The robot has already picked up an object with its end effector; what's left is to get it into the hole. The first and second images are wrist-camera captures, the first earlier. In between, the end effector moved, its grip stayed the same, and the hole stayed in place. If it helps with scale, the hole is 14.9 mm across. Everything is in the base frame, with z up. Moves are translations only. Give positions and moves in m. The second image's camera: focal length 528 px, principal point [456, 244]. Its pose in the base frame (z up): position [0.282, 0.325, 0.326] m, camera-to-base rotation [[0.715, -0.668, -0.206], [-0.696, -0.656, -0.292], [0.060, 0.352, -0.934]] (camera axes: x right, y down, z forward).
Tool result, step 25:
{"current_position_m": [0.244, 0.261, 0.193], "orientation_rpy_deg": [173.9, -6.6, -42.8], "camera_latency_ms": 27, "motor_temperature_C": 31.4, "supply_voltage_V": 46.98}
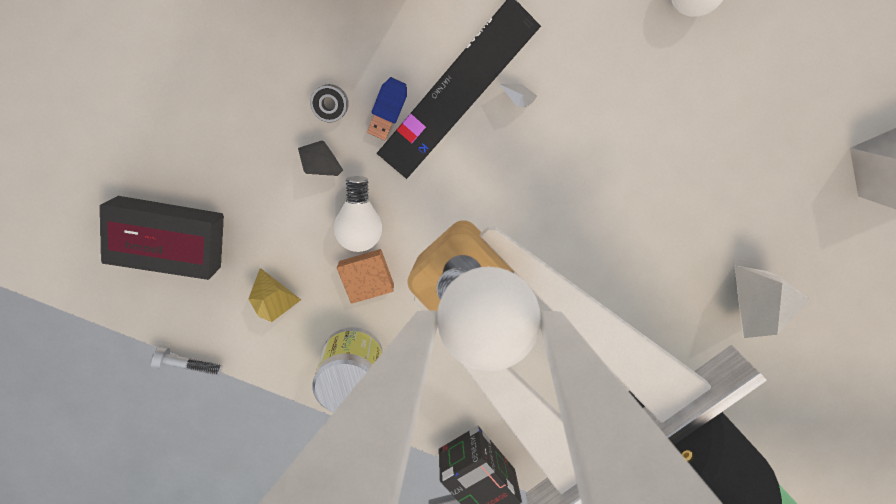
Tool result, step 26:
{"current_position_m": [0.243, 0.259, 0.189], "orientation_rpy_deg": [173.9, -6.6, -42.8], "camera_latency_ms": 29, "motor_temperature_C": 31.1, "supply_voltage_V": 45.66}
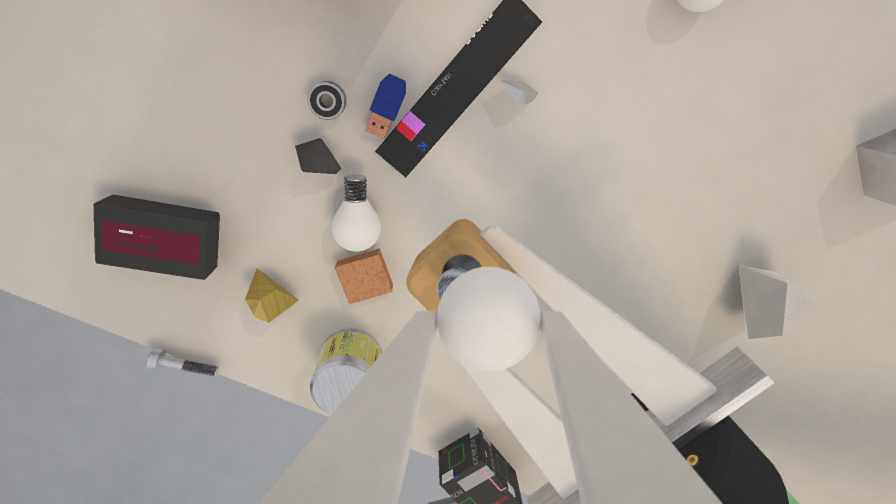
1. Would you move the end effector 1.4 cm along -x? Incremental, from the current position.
[-0.014, 0.000, 0.000]
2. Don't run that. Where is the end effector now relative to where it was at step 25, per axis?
[-0.001, -0.002, -0.004]
